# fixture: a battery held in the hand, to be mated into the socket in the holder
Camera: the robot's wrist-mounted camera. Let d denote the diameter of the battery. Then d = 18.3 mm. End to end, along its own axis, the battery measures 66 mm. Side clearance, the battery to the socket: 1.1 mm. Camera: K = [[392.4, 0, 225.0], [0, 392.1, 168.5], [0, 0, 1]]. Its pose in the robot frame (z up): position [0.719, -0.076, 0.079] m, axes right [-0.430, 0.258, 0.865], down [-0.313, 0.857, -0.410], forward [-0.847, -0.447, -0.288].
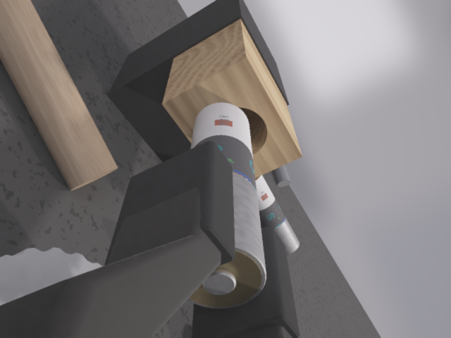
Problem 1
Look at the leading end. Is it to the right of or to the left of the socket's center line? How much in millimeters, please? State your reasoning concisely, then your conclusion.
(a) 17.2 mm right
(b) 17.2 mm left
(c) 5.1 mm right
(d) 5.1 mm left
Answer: Leading end at [221, 127], socket at [237, 134]
Gap along the axis ≈ 0.6 mm
Pushed straight in, it lands at [221, 126]
Its miss has a component of 15.2 px left
Scale that way ≈ 2.97 px/mm
Offset = 15.2 / 2.97 = 5.1 mm
Final answer: d
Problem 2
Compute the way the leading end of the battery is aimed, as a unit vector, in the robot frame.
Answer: [-0.54, -0.84, -0.02]
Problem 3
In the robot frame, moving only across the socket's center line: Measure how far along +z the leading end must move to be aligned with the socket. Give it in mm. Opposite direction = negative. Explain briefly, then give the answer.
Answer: Move right ≈ 5.1 mm, along [-0.40, 0.23, 0.89]
Move to the far side ≈ 3.3 mm, along [-0.77, 0.44, -0.47]
z: 5.1 × 0.89 + 3.3 × -0.47 = 3.0 mm
Final answer: 3.0
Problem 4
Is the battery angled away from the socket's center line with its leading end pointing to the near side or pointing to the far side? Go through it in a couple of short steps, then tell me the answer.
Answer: If it were straight, the battery would be seen about 30° from end-on
It's seen about 27° from end-on
Its rear end leans 30 - 27 = 3° to the near side, so its leading end points to the far side
Final answer: Far side
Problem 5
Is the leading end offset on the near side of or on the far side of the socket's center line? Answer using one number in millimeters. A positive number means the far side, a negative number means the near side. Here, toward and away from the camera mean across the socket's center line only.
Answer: -3.3
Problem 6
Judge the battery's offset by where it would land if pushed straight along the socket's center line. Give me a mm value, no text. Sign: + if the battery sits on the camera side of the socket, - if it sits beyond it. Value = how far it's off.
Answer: 3.3
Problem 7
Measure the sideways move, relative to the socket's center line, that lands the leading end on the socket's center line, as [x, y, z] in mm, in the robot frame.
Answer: [-4.6, 2.6, 3.0]
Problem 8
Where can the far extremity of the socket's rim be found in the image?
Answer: [237, 159]
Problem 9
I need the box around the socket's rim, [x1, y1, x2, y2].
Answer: [207, 107, 267, 158]
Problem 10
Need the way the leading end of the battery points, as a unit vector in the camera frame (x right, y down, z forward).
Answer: [0.00, -0.54, 0.84]
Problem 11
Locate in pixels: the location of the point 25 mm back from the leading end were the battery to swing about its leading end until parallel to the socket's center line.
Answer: [222, 172]
